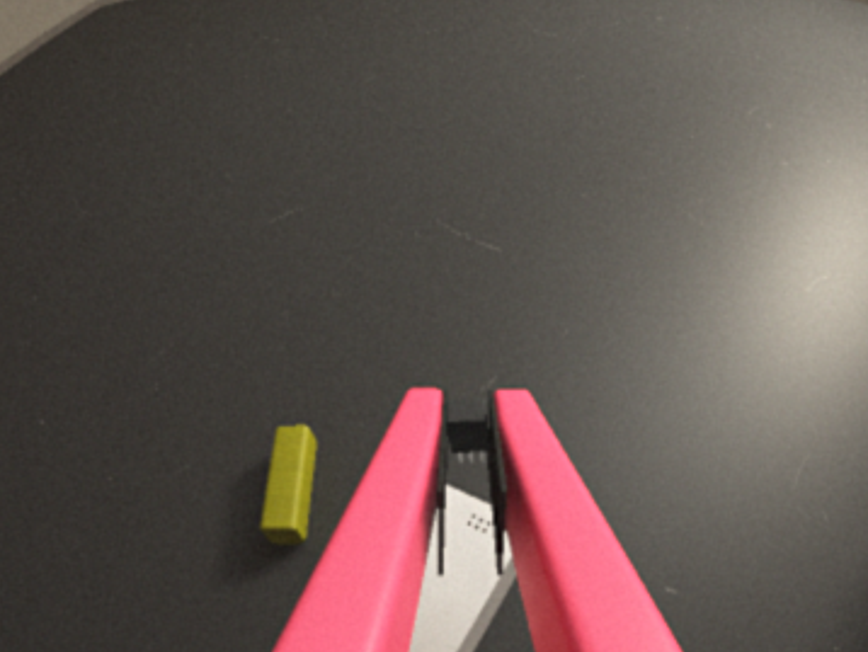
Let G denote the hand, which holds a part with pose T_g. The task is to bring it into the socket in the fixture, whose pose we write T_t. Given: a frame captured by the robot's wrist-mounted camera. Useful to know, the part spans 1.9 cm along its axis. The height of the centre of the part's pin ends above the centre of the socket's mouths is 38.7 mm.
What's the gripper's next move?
Twist the part 29° clockwise, as seen from its top. Shift the part 1 mm left and 1 mm toward the camera. Then guide it straight in.

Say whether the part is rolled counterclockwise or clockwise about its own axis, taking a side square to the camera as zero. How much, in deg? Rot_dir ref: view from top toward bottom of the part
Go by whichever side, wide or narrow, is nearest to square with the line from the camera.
Can't tell exactly from this view: probably between 17° clockwise and 15° counterclockwise. I'd look again from closer, or from another side.

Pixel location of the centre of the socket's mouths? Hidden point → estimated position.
(478, 523)

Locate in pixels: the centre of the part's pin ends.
(471, 455)

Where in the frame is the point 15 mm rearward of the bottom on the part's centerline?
(467, 421)

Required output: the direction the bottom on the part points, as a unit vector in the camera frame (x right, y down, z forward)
[0.09, 0.64, 0.76]

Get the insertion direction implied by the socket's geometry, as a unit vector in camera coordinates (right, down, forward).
[0.09, 0.64, 0.76]

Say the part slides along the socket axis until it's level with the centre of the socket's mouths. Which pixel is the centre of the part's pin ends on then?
(480, 521)

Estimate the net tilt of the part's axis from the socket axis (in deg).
0°

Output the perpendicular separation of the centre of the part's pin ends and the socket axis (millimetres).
1 mm
